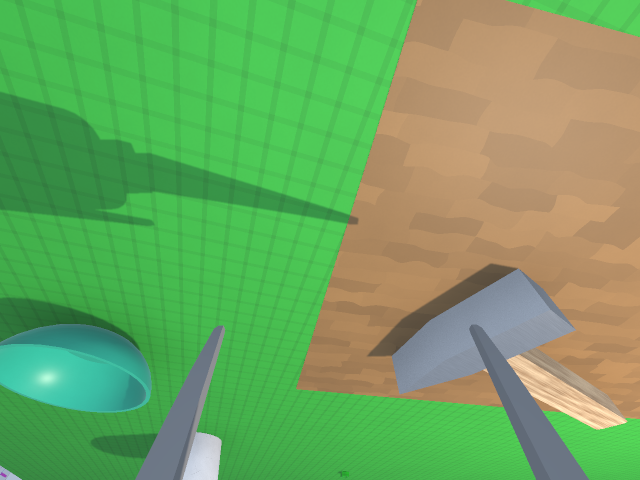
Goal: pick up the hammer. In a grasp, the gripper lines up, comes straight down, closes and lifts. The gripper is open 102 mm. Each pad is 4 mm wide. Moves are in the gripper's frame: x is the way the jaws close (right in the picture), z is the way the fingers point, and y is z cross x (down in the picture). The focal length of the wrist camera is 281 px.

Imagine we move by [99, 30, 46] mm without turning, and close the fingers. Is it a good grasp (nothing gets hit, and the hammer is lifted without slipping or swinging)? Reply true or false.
false

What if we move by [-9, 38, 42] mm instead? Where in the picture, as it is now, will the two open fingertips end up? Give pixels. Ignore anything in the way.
[242, 303] and [407, 302]

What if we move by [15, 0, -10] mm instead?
[255, 351] and [519, 350]

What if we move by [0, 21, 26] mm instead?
[246, 307] and [436, 306]

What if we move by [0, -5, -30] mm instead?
[195, 399] and [514, 399]

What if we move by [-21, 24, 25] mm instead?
[207, 312] and [397, 311]

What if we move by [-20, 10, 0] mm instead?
[185, 340] and [417, 340]

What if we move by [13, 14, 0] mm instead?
[259, 345] and [488, 344]

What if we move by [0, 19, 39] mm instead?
[250, 287] and [430, 286]
